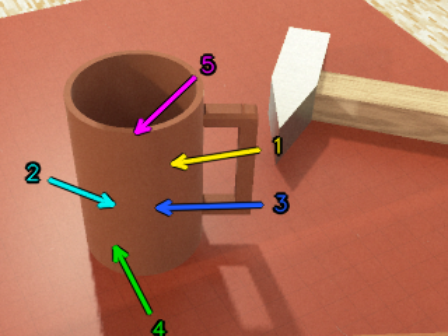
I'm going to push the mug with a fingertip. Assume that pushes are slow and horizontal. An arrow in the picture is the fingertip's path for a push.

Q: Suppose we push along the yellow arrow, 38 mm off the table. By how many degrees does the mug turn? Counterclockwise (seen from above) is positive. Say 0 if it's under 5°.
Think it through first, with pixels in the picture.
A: The push goes from (258, 150) to (173, 163).
In the picture, it goes mostly left.
The center of mass is at (152, 173). Projected to the push's height, it's at (153, 184).
The push's line passes above the center of mass.
Pushing left, above the center of mass, turns it counterclockwise.
Answer: 12
